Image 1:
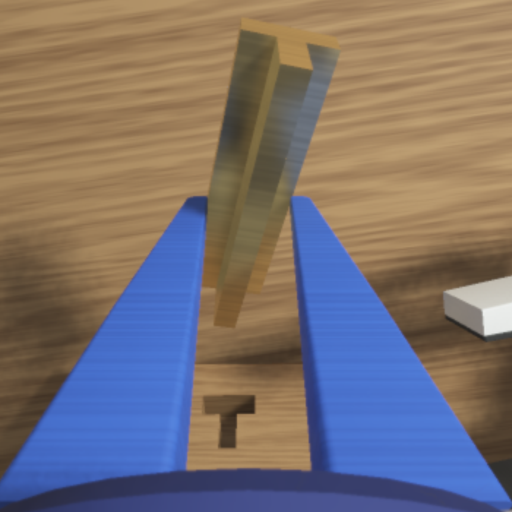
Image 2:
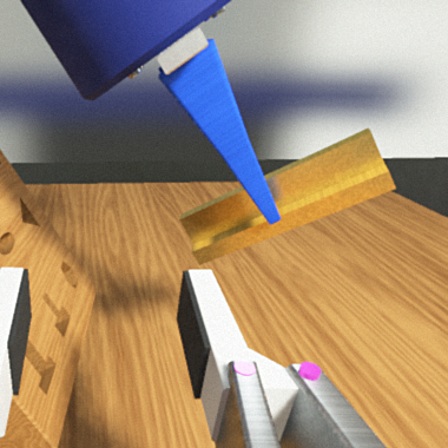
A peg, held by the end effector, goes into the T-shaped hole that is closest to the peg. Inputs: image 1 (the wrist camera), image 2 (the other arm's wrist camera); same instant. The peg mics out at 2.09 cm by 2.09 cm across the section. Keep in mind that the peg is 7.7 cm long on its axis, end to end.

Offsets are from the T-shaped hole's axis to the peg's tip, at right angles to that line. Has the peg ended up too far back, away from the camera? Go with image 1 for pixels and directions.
No

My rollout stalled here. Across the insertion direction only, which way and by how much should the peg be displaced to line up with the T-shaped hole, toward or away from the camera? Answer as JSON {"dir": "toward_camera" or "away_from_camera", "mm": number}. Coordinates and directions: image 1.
{"dir": "away_from_camera", "mm": 3}

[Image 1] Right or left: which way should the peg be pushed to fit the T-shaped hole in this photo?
It should be pushed to the left.

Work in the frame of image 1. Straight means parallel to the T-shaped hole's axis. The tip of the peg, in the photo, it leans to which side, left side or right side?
left
